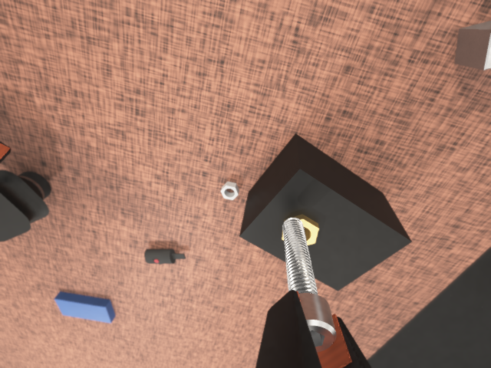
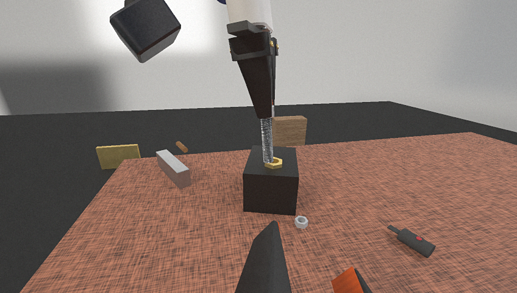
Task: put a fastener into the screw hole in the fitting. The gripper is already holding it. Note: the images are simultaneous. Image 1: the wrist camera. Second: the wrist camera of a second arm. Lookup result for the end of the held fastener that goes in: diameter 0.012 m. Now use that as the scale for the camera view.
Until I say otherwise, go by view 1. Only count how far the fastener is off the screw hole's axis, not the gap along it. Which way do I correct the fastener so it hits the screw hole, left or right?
right
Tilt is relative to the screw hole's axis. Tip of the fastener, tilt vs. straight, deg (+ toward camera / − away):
-3°
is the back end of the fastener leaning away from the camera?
no
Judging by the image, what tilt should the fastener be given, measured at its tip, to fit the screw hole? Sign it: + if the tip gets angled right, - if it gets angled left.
4°
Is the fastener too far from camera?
No
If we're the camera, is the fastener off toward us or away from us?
toward us
